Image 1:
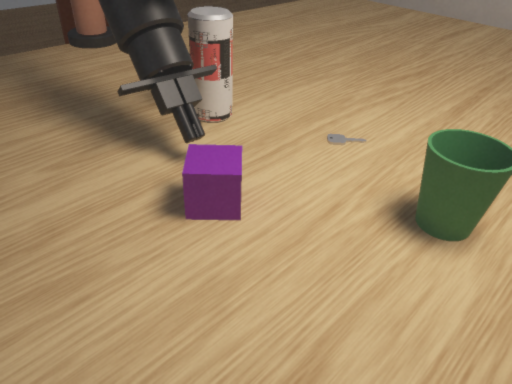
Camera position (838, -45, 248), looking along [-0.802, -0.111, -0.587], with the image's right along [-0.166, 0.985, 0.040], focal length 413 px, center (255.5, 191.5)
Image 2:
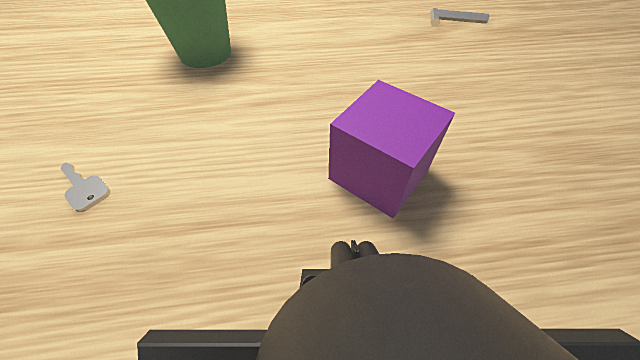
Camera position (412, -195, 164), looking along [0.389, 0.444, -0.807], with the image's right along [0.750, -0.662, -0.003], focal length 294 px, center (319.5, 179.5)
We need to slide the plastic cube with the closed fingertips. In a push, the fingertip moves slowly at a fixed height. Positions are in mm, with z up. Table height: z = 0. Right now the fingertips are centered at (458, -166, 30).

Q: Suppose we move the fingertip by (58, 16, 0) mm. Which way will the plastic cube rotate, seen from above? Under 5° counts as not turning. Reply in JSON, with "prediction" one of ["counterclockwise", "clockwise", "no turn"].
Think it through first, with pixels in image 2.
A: The push goes from (353, 259) to (405, 174).
In image 2, it goes mostly up.
The center of mass is at (385, 148). Projected to the push's height, it's at (386, 144).
The push's line passes right of the center of mass.
Pushing up, right of the center of mass, turns it counterclockwise.
Answer: {"prediction": "counterclockwise"}

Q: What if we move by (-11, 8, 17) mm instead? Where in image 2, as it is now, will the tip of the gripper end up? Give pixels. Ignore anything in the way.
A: (325, 248)

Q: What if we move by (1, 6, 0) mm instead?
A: (345, 248)

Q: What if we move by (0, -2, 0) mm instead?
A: (355, 262)
